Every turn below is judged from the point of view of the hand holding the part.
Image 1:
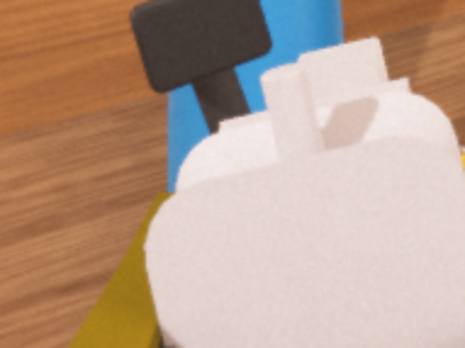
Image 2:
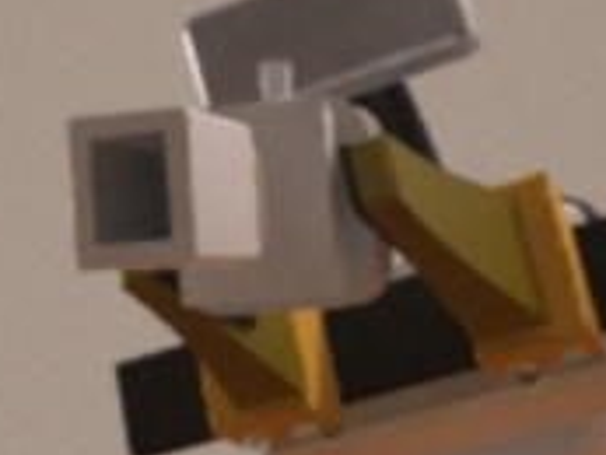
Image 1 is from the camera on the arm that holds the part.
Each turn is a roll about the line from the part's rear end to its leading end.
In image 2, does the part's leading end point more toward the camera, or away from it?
toward
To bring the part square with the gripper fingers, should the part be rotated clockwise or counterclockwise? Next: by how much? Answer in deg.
13° clockwise
